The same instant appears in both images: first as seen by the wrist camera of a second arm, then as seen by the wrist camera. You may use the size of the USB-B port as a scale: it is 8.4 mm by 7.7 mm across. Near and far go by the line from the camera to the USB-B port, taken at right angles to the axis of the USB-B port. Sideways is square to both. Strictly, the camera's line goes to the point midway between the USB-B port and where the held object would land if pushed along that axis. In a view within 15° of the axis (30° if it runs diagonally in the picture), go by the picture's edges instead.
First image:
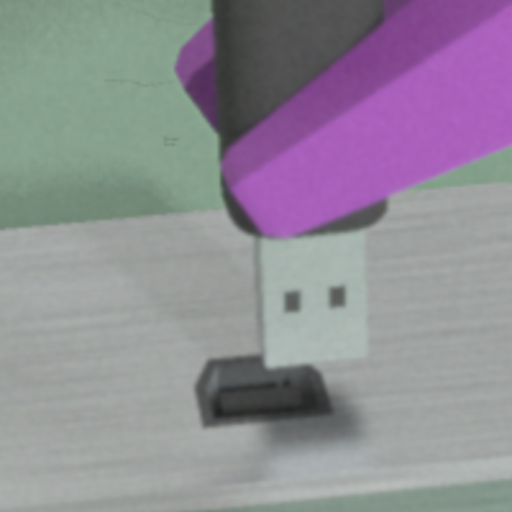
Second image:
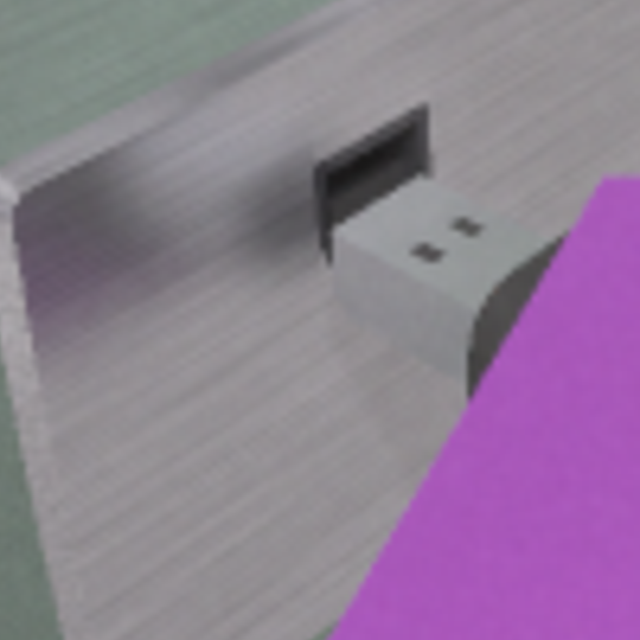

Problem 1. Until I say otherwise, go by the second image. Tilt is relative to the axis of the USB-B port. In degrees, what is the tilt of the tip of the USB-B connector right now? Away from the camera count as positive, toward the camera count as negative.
-3.9°

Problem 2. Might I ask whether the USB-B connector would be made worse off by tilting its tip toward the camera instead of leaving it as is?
Yes

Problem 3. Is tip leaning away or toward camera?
toward

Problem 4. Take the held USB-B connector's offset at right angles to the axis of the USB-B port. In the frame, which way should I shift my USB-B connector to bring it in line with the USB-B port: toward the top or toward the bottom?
top

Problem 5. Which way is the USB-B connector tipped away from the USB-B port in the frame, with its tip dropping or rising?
rising

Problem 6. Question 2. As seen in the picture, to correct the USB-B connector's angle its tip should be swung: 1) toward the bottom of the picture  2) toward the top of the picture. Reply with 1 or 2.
1

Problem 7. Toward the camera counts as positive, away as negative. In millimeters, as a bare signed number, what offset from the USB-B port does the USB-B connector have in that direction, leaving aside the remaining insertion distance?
2.9
